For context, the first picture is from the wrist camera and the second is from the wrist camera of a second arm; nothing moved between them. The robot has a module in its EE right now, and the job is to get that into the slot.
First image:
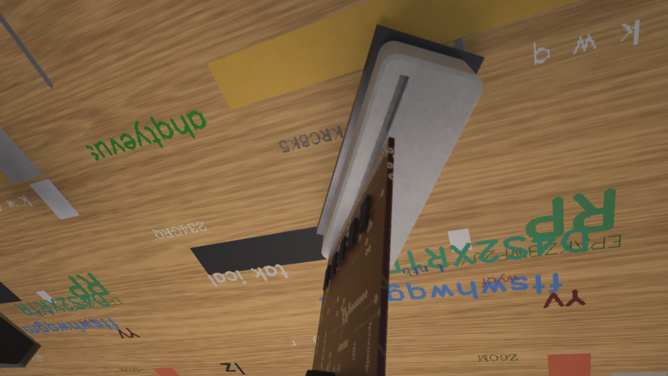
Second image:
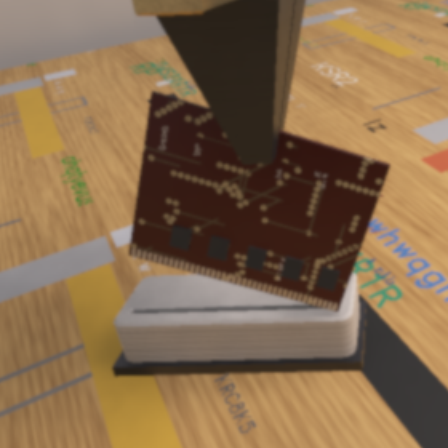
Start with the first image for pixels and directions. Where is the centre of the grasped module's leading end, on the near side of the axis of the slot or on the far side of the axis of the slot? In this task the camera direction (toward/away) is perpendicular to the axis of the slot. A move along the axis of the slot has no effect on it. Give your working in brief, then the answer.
The first image: leading end at [353, 210], slot at [366, 179]
The second image: leading end at [236, 283], slot at [232, 308]
Let g be the gap along the axis, d the offset away from the first image's camera, and s the offset to the right in the first image
s ≈ -5.0 mm
In the first image it looks 11.1 mm out along the axis: 0.55 g + 0.83 d + 0.03 s = 11.1
In the second image it looks 8.8 mm out along the axis: 0.81 g - 0.05 d + 0.58 s = 8.8
Solving: g = 14.7 mm, d = 3.8 mm
=> far side

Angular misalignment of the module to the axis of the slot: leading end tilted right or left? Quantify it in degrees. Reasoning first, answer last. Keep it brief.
Leading end at [353, 210]
50 mm back along its center line: [336, 362]
If it were straight, that would be at [348, 338]
The difference has a component of 14.9 px left
At about 3.81 px/mm, that's 14.9 / 3.81 = 3.9 mm
Its rear end leans asin(3.9 / 50) = 4° that way, so its leading end points right
=> right, 4 degrees

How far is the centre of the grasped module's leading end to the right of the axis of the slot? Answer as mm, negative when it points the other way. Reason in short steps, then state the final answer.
Leading end at [353, 210], slot at [366, 179]
Gap along the axis ≈ 14.6 mm
Pushed straight in, it lands at [354, 187]
Its miss has a component of 12.8 px left
Scale that way ≈ 2.56 px/mm
Offset = 12.8 / 2.56 = 5.0 mm
=> -5.0

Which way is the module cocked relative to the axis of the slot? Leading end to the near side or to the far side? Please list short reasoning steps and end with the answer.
If it were straight, the module would be seen about 38° from end-on
It's seen about 59° from end-on
Its rear end leans 59 - 38 = 21° to the far side, so its leading end points to the near side
=> near side
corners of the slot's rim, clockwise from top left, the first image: [400, 76], [408, 79], [343, 252], [337, 251]
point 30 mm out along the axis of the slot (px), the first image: [367, 231]
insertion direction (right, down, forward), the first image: [0.07, -0.57, 0.82]
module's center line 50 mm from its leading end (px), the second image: [264, 169]
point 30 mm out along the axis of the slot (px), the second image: [218, 244]
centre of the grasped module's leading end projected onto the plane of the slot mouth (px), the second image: [242, 313]
